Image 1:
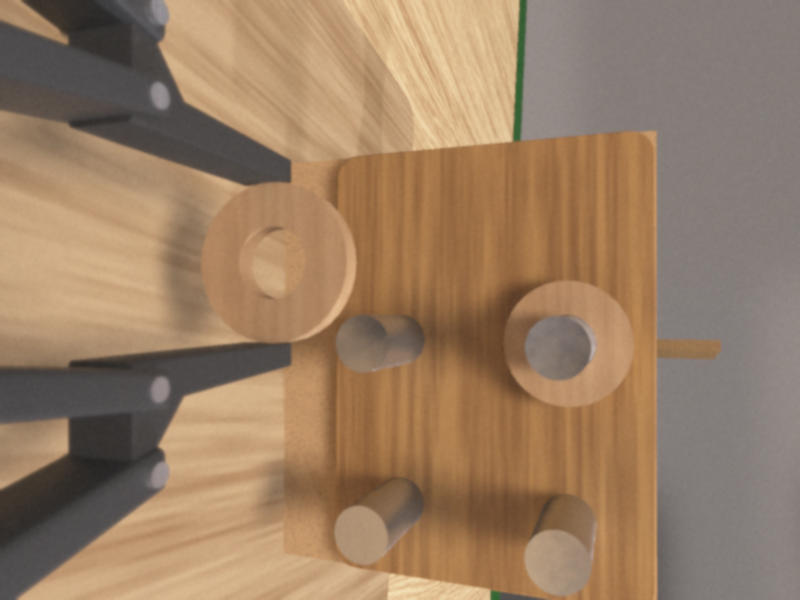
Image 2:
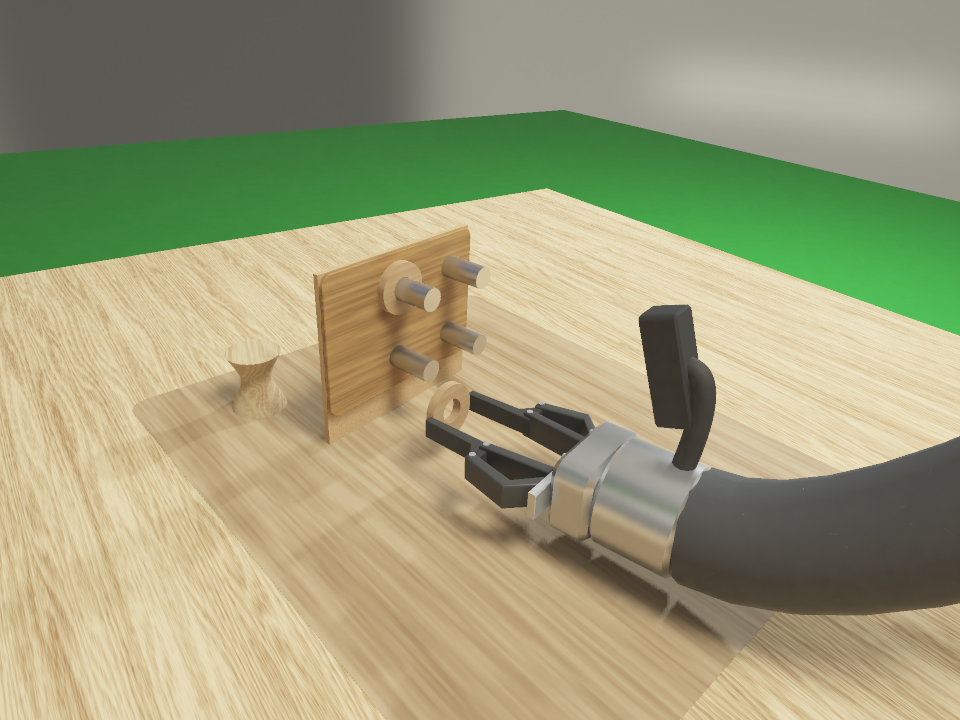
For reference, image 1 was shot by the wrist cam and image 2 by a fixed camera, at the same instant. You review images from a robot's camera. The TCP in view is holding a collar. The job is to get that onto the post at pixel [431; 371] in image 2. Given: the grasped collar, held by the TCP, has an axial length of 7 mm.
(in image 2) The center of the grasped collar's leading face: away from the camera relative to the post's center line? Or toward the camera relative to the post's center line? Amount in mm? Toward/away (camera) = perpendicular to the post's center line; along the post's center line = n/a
toward, 13 mm
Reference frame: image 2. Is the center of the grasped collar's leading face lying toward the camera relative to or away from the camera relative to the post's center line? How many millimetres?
toward, 13 mm
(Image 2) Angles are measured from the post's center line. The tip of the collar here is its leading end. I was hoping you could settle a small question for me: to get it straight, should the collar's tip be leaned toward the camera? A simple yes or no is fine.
Yes
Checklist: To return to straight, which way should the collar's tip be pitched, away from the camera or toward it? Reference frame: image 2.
The tip should be pitched 2° toward the camera.
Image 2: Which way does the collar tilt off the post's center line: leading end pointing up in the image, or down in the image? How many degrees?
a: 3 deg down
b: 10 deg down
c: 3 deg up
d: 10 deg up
a
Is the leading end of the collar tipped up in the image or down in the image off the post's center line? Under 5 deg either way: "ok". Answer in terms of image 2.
ok
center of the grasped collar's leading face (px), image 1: [283, 264]
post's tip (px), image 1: [362, 343]
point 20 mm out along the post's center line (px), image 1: [334, 346]
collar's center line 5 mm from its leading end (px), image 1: [275, 263]
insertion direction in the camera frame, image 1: [0.34, 0.02, 0.94]
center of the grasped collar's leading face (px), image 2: [445, 408]
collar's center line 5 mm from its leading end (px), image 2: [450, 410]
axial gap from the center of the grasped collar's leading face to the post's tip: 35 mm
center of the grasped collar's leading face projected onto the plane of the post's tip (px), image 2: [411, 391]
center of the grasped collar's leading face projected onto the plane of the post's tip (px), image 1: [339, 272]
